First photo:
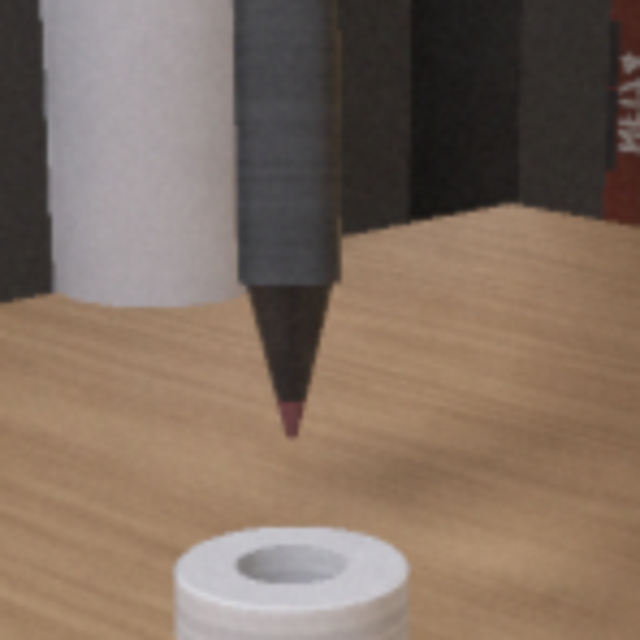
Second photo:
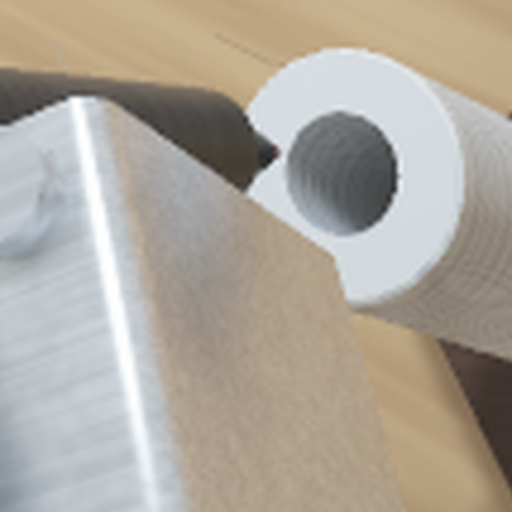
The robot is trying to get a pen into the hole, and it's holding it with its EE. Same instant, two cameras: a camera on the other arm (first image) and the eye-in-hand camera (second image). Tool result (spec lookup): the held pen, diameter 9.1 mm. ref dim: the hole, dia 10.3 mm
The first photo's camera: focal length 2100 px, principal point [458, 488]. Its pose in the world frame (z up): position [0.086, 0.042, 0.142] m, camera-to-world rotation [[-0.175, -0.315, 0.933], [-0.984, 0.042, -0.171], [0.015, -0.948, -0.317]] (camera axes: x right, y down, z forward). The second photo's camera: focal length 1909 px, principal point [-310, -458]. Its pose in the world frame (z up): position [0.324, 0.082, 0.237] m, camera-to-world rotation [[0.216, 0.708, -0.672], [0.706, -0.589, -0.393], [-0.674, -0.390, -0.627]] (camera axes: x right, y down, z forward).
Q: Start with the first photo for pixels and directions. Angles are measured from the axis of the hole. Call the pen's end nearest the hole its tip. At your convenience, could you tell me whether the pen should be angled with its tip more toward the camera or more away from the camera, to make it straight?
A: Away
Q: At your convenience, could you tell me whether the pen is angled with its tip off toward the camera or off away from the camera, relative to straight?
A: Toward
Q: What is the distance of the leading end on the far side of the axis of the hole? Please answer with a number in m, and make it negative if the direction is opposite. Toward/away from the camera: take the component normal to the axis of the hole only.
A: +0.0005
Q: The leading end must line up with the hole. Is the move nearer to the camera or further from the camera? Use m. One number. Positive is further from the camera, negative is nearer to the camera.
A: -0.0005
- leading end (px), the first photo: [291, 438]
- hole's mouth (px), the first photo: [292, 564]
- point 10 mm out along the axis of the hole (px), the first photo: [291, 458]
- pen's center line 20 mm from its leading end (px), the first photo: [288, 211]
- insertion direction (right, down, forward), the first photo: [-0.01, 0.95, 0.32]
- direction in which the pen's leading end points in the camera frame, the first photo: [0.00, 0.99, 0.14]
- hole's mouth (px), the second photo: [340, 173]
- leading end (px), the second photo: [276, 152]
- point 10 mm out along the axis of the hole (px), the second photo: [285, 150]
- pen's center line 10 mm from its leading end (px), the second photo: [223, 150]
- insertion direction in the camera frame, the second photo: [0.67, 0.39, 0.63]
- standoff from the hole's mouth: 0.0117 m
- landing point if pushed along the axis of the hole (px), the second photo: [341, 179]
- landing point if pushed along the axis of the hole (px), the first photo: [293, 562]
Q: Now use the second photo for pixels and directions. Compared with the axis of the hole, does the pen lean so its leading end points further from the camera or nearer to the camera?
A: further
